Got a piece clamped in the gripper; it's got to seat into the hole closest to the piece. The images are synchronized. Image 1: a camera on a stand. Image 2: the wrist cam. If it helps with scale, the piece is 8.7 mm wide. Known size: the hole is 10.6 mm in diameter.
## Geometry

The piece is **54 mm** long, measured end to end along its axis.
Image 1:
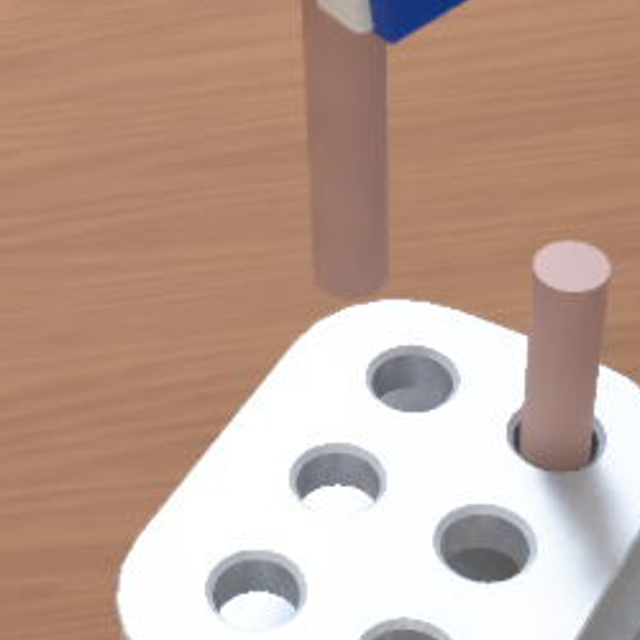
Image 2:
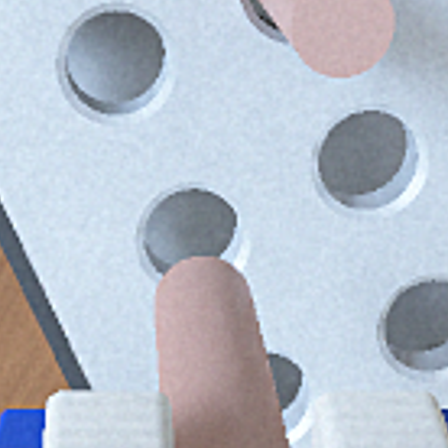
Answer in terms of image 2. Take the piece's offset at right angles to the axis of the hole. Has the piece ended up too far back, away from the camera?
No
